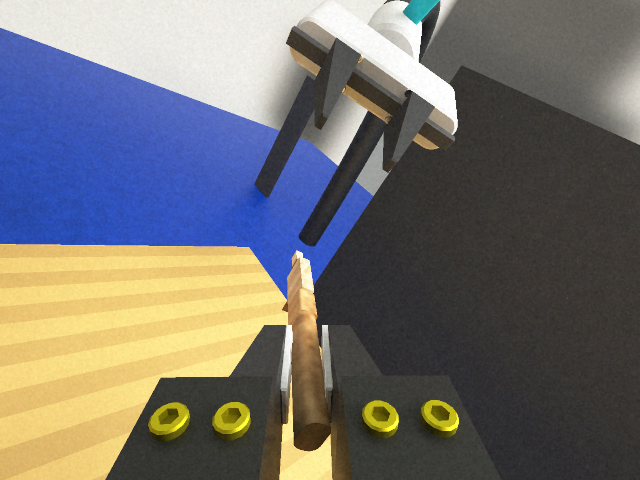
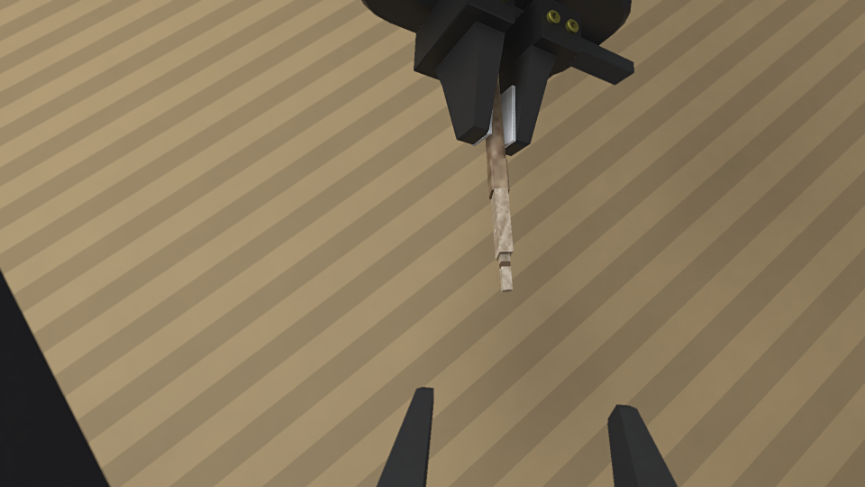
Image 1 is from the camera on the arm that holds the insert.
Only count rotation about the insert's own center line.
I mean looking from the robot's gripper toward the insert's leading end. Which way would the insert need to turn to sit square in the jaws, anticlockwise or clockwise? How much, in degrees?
27.8° anticlockwise

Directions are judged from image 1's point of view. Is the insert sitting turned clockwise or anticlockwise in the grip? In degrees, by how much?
27.8° clockwise

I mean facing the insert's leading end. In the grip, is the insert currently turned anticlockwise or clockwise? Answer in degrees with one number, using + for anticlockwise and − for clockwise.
+27.8
